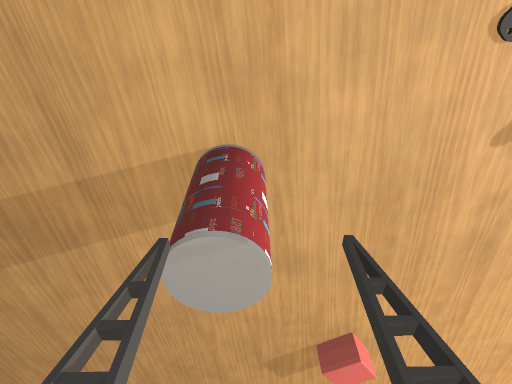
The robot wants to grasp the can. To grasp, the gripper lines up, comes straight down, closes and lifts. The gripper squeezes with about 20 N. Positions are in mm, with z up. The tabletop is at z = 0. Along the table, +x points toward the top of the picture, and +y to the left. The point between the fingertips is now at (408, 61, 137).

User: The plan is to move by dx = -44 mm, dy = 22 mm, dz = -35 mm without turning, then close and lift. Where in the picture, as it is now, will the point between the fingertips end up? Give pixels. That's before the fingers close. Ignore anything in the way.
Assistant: (221, 255)

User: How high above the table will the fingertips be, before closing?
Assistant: 102 mm

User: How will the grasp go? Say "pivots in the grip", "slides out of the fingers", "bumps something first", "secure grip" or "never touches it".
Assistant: secure grip

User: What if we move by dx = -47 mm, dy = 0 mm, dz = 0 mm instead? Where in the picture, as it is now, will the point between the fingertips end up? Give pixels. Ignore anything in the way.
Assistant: (256, 304)
